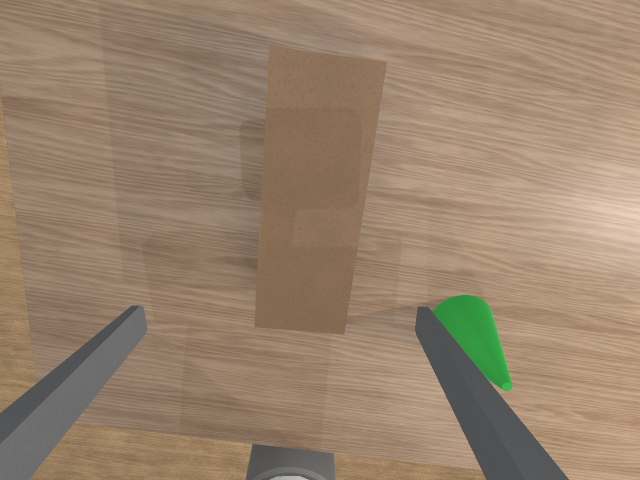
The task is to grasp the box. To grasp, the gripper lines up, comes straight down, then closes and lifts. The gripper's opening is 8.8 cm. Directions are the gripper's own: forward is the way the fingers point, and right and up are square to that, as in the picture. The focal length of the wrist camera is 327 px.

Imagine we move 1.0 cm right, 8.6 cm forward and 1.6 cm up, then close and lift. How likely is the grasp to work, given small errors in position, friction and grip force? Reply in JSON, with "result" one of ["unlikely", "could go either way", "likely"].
{"result": "could go either way"}
